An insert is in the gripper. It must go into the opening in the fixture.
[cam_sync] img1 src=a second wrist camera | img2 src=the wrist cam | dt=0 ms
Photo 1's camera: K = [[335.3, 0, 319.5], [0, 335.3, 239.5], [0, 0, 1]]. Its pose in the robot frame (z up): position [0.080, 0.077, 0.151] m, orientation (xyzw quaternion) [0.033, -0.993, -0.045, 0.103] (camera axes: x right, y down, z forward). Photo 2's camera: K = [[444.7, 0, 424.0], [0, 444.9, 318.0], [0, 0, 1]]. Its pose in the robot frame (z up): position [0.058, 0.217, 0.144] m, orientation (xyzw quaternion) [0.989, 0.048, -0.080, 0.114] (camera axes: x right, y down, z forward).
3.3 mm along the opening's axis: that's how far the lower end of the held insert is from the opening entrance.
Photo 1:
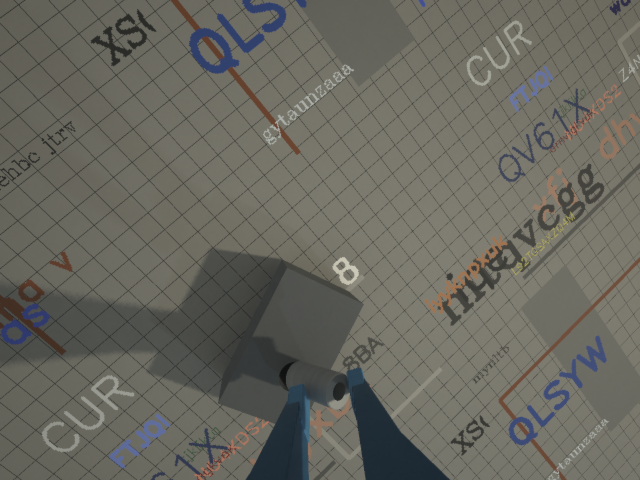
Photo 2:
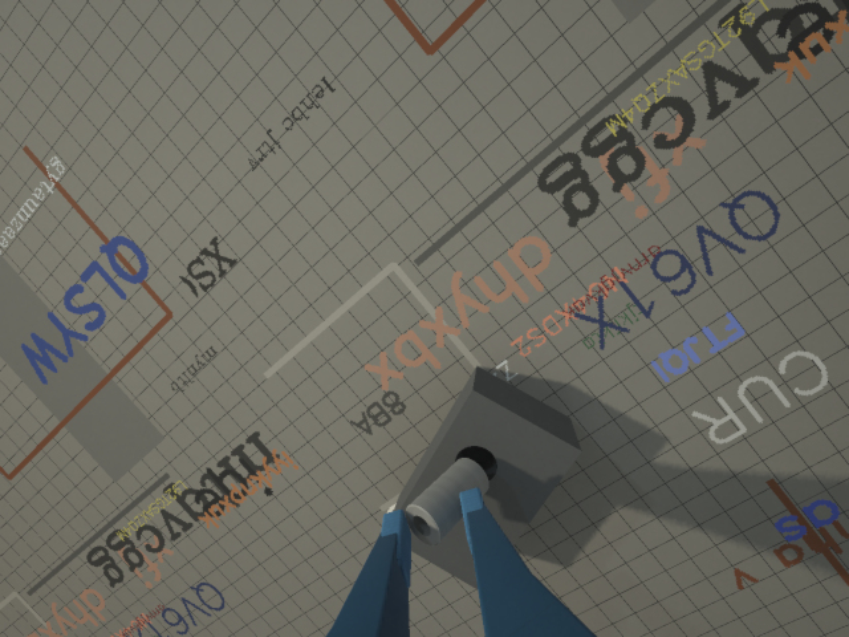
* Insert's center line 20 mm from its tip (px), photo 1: (333, 389)
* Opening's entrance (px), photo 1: (294, 376)
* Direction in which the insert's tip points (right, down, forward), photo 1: [-0.66, 0.08, 0.74]

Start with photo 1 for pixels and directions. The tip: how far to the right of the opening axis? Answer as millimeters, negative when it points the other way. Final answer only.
1.3

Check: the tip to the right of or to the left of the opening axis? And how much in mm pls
Right, 1.3 mm
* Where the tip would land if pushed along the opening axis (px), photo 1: (297, 372)
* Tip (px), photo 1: (298, 376)
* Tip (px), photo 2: (471, 475)
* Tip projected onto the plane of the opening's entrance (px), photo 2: (472, 469)

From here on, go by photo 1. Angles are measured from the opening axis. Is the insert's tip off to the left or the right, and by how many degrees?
The left, 32°
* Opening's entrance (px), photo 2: (475, 465)
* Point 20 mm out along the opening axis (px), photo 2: (471, 506)

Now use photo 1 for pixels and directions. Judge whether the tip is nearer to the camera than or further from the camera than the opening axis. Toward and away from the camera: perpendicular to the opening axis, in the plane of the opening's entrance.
Nearer

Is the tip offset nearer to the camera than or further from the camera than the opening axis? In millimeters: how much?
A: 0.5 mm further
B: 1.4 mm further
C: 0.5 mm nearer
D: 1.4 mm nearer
D

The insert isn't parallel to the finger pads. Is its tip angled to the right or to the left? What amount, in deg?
Left, 43°
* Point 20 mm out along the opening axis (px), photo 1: (302, 405)
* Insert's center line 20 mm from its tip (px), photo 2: (428, 518)

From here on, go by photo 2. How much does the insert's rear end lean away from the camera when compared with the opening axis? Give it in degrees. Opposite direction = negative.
13

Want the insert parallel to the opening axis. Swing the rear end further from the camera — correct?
No
